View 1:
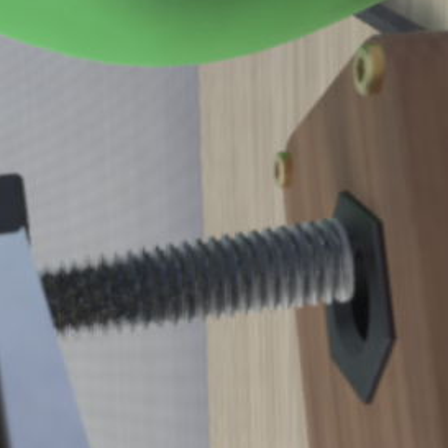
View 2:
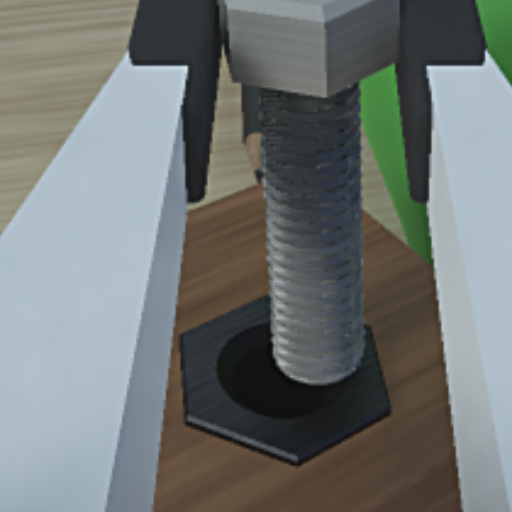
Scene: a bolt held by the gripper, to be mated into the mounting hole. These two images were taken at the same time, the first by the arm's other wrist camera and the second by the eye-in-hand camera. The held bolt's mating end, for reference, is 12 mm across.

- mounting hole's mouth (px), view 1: (349, 295)
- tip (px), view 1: (342, 258)
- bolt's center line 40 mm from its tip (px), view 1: (53, 302)
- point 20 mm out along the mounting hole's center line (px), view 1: (203, 303)
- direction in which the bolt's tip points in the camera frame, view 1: [0.99, -0.15, -0.05]
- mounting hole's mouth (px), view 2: (283, 368)
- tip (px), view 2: (318, 352)
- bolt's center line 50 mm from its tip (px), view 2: (306, 18)
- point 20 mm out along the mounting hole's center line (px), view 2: (293, 244)
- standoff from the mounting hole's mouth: 0.7 mm
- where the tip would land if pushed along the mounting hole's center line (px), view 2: (318, 356)
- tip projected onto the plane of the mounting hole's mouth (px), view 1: (347, 258)
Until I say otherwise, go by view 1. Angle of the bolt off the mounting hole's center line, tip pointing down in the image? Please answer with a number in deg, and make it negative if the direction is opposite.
-5.7
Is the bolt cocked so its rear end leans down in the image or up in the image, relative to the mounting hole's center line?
down
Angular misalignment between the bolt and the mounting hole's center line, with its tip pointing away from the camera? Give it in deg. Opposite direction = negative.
-1.9
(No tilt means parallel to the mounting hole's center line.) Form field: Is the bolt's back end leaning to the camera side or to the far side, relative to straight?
The back end leans 1.9° to the far side.
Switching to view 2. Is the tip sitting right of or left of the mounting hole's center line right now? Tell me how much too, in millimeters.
right, 4.4 mm
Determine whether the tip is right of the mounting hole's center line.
yes
